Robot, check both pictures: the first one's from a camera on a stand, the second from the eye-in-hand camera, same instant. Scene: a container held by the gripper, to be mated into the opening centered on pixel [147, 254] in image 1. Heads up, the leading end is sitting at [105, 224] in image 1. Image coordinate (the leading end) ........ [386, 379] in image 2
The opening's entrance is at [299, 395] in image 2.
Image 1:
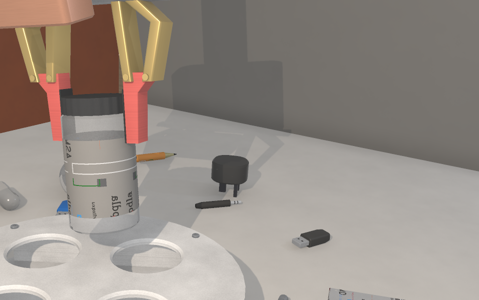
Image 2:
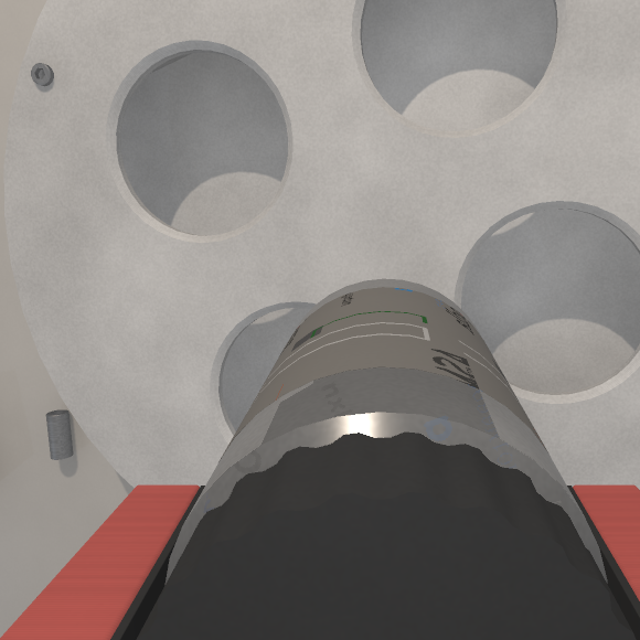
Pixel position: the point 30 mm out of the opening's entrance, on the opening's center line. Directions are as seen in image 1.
[148, 219]
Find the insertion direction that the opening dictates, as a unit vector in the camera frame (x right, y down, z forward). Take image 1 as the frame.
[-0.07, 0.95, 0.29]
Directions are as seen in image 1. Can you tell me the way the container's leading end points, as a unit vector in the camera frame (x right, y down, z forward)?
[0.03, 0.98, 0.18]
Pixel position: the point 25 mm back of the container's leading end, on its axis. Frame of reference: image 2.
[386, 419]
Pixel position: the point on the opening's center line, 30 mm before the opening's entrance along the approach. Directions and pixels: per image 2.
[267, 429]
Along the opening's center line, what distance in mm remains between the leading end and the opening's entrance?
24.3 mm
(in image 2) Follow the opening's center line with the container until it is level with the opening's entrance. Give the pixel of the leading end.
[397, 357]
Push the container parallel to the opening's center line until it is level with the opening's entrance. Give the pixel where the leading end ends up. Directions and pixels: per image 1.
[105, 253]
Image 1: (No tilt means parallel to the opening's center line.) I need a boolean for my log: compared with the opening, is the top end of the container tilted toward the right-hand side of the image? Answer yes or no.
no
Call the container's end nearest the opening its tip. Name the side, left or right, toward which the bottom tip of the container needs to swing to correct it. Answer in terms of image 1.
left
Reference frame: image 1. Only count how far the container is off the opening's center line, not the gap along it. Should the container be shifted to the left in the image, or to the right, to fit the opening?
It should be shifted to the right.
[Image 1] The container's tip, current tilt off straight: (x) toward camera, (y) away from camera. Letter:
x
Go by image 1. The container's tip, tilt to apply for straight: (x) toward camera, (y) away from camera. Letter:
y
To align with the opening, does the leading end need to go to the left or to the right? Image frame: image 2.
left
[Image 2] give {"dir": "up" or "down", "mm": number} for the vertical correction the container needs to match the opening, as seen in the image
{"dir": "down", "mm": 12.5}
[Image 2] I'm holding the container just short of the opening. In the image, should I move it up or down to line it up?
down
